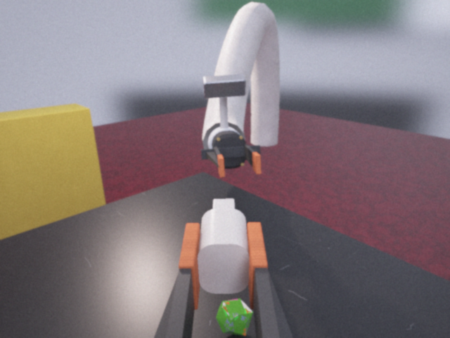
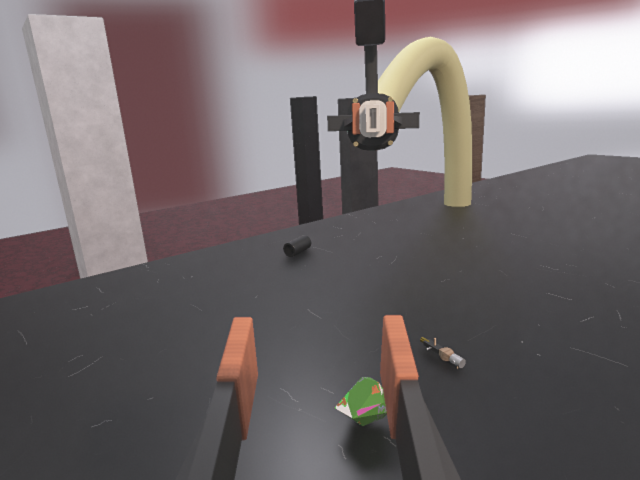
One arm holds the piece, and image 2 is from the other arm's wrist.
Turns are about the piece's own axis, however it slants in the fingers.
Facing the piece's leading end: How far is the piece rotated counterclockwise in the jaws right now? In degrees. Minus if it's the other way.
0.0
